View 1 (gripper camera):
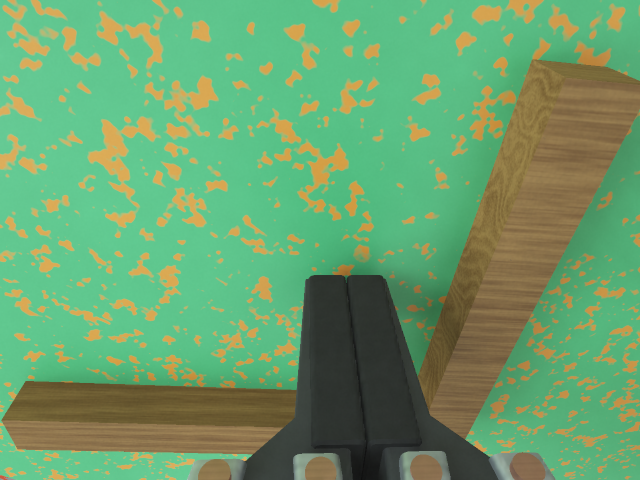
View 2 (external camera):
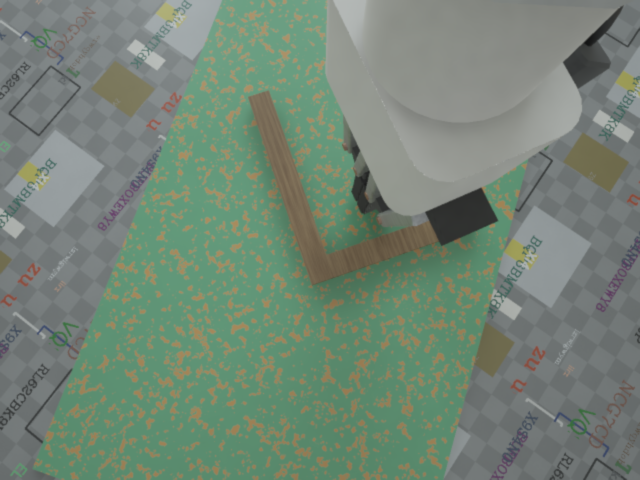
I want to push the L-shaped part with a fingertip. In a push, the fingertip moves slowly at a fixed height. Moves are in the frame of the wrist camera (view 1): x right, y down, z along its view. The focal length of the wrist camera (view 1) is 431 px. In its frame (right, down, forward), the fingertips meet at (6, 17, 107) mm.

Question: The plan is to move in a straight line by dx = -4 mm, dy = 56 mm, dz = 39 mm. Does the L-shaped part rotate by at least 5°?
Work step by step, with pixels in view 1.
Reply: The push goes from (343, 309) to (325, 455).
In view 1, it goes mostly down.
The center of mass is at (340, 371).
The push's line passes through the center of mass.
Pushing down, through the center of mass, slides it with almost no turn.
Answer: No

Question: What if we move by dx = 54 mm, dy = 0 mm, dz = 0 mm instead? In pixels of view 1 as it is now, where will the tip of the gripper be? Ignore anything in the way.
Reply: (560, 309)
